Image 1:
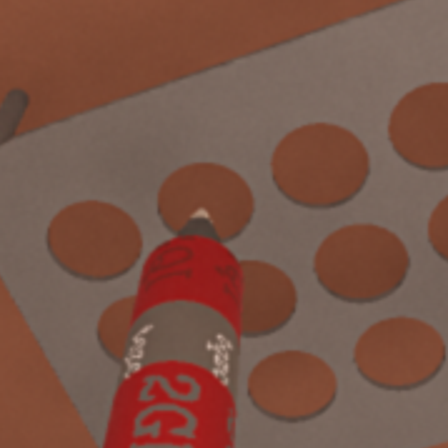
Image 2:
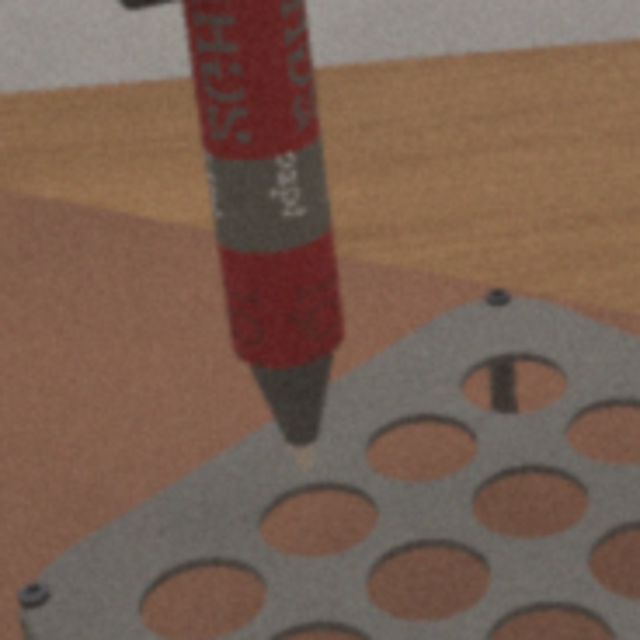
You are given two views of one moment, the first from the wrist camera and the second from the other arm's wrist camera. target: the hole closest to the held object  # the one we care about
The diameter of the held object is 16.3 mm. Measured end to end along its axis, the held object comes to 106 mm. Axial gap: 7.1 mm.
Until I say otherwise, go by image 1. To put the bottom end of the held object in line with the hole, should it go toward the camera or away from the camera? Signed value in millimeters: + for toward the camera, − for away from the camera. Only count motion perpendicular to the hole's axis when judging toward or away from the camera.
-2.7

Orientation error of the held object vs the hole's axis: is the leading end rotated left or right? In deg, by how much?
0.4° right

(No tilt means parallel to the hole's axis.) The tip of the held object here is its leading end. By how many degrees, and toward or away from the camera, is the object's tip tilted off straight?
3.5 degrees, away from the camera.

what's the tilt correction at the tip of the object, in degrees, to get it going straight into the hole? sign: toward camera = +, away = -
+3.5°
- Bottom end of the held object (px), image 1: (201, 212)
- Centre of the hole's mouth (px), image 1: (205, 204)
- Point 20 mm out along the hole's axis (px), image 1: (197, 269)
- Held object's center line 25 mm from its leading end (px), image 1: (190, 291)
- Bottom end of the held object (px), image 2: (306, 469)
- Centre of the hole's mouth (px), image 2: (318, 518)
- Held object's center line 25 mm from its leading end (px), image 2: (286, 321)
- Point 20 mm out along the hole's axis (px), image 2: (306, 405)
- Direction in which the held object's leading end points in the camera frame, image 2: [0.07, 0.93, 0.37]
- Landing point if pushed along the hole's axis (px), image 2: (310, 508)
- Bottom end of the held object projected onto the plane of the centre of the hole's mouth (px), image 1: (204, 191)

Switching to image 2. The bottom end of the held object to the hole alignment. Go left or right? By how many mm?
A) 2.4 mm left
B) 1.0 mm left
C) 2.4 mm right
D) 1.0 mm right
D

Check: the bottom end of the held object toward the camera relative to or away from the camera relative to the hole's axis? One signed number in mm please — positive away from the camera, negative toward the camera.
2.6

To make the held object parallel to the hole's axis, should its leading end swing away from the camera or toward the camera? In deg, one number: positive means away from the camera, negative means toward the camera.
3.4
